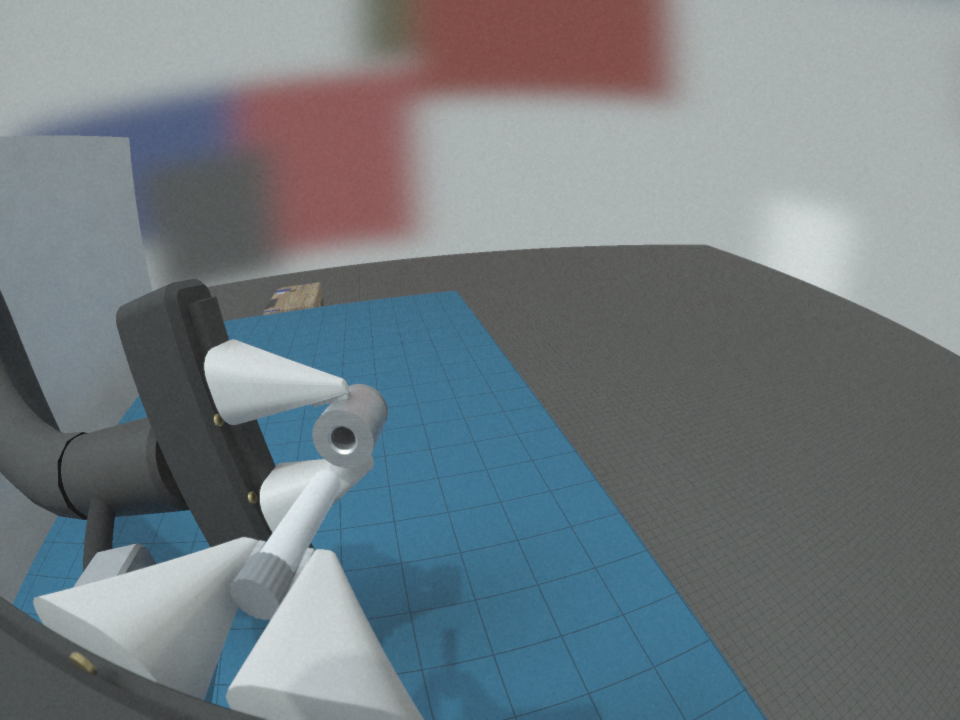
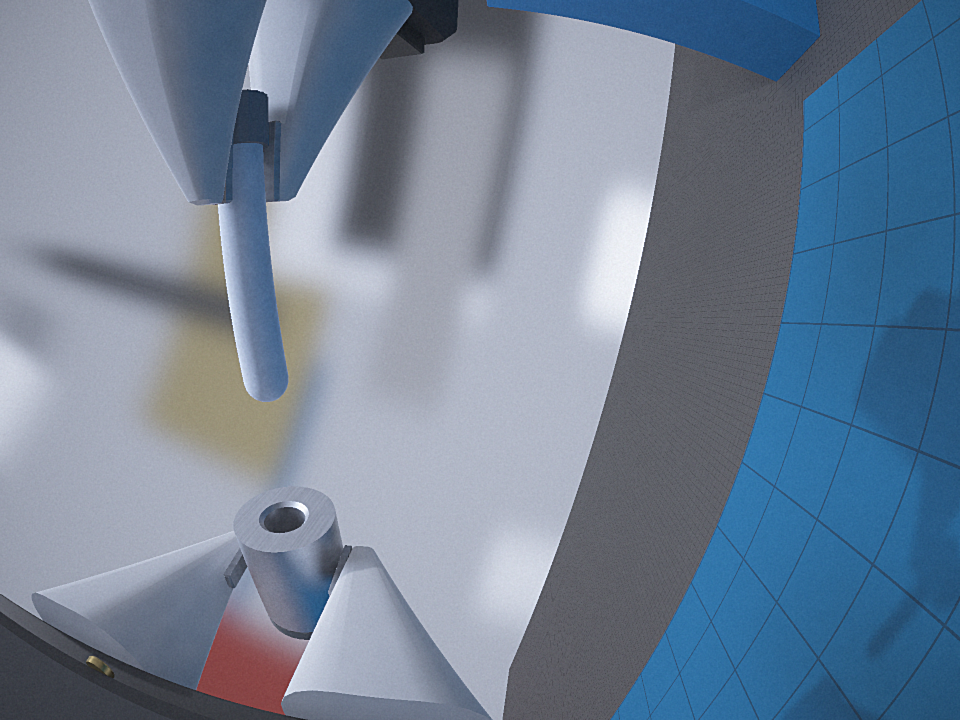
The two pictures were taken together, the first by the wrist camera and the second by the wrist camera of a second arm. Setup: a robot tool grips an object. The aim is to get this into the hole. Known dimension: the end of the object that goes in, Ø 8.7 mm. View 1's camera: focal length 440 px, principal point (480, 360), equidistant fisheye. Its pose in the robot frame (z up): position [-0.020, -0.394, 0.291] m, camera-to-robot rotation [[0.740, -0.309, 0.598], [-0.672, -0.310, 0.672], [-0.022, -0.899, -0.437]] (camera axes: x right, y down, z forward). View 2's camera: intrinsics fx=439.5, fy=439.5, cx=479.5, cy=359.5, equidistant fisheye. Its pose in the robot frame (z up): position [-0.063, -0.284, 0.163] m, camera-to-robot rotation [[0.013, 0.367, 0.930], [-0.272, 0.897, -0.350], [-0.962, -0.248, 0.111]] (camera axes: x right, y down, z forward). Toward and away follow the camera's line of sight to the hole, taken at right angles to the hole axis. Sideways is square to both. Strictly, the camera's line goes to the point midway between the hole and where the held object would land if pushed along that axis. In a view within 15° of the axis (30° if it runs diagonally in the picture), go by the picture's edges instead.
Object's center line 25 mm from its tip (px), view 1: (302, 521)
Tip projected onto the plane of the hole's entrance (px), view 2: (294, 509)
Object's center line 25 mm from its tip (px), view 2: (248, 266)
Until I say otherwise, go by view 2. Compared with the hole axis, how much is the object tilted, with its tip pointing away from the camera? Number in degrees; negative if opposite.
-3
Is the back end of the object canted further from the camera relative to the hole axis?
Yes
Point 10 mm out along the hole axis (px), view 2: (273, 476)
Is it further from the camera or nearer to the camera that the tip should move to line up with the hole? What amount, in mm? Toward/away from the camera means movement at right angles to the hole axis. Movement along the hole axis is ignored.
1.7 mm nearer
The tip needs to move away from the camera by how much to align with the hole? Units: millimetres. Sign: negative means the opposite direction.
-1.7
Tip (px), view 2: (270, 400)
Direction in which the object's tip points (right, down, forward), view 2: [0.05, 0.95, 0.30]
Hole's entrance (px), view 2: (283, 516)
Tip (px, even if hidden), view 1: (330, 478)
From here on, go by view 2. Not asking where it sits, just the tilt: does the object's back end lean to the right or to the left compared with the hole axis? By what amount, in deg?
2° left
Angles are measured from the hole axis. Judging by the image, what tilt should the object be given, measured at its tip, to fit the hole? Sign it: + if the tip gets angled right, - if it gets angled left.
-2°
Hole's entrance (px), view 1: (342, 439)
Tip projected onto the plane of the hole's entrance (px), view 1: (350, 442)
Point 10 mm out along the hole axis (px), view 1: (334, 452)
